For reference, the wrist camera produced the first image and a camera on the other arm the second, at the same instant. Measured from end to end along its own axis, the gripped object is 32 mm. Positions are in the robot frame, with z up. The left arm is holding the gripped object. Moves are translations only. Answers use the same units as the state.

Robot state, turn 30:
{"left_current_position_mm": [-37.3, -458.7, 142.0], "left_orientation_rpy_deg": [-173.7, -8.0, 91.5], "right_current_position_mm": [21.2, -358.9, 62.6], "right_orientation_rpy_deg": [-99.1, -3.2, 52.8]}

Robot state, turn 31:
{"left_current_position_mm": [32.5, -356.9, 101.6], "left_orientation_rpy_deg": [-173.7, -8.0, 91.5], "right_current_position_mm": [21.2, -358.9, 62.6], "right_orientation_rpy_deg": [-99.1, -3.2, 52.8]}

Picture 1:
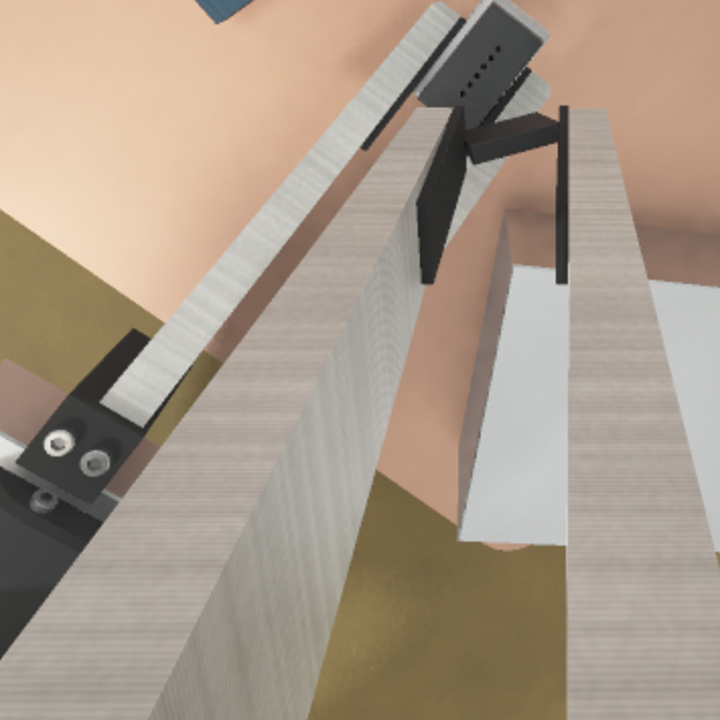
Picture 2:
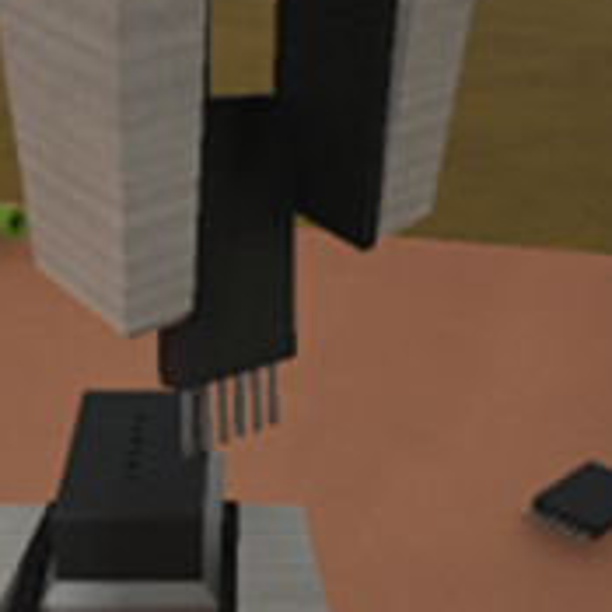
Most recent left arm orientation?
[-173.7, -8.0, 91.5]
